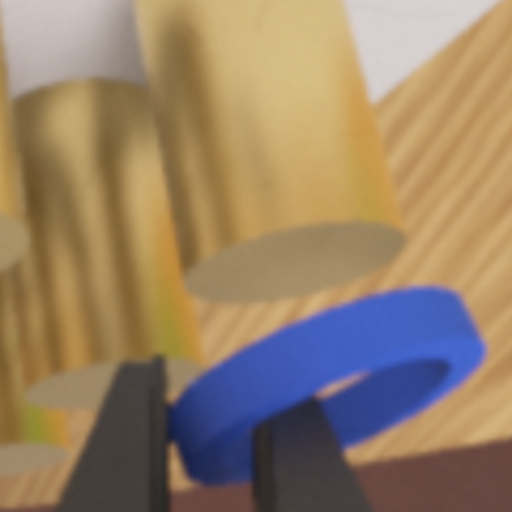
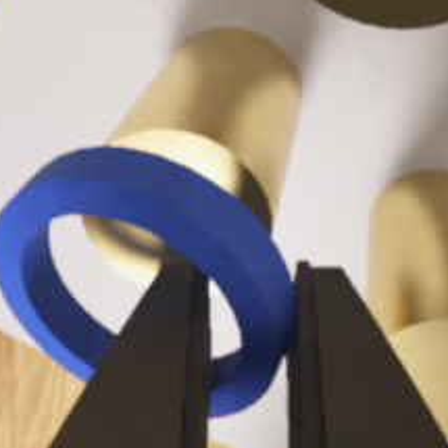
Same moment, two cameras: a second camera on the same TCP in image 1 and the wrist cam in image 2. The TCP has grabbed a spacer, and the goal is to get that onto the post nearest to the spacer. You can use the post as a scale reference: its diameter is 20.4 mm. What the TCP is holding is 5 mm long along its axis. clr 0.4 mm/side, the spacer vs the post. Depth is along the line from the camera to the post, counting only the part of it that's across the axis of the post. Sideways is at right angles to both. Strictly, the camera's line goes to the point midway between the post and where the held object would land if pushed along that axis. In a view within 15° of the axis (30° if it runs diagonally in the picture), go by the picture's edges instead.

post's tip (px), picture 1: (295,265)
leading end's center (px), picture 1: (315,365)
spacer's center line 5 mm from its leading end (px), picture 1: (337,416)
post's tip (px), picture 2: (173,220)
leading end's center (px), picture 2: (150,277)
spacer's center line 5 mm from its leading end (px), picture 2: (125,314)
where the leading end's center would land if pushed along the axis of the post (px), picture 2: (174,220)
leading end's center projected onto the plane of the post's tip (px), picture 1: (293,266)
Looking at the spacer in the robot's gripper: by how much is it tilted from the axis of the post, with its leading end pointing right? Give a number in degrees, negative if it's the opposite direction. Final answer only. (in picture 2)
8.3
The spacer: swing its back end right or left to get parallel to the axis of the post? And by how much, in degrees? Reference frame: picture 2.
right, 8.3°
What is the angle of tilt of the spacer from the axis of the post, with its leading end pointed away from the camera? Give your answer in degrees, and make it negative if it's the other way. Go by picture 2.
-7.7
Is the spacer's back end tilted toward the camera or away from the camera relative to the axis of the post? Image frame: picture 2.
away
